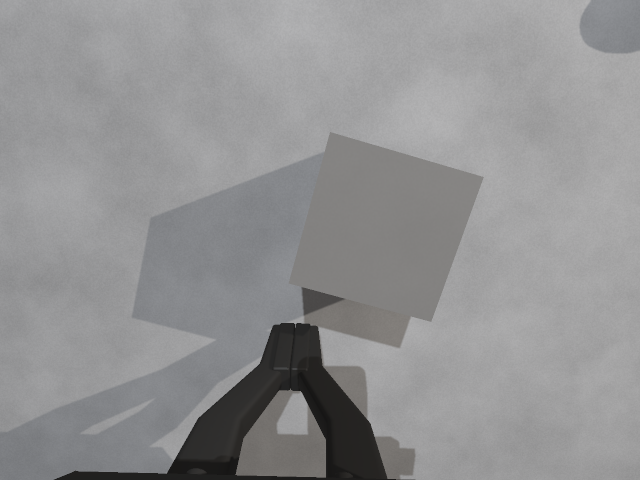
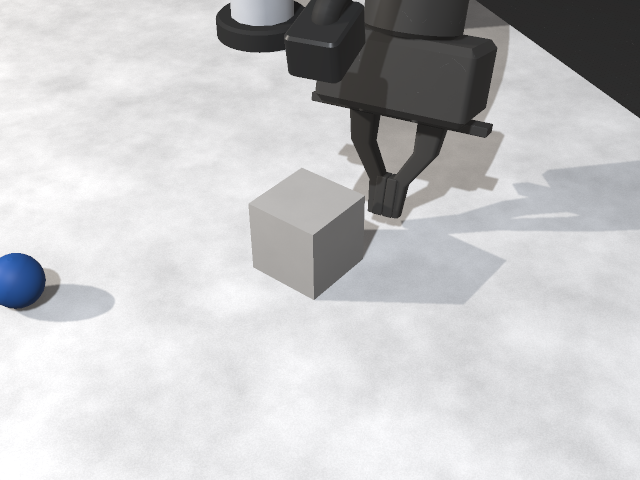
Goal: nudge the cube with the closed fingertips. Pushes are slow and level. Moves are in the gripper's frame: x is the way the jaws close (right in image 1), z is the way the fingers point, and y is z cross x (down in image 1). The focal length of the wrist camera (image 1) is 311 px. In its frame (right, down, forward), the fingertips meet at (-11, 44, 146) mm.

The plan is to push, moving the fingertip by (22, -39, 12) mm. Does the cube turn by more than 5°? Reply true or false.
false

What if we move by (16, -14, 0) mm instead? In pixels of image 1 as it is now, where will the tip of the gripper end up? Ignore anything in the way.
(331, 310)
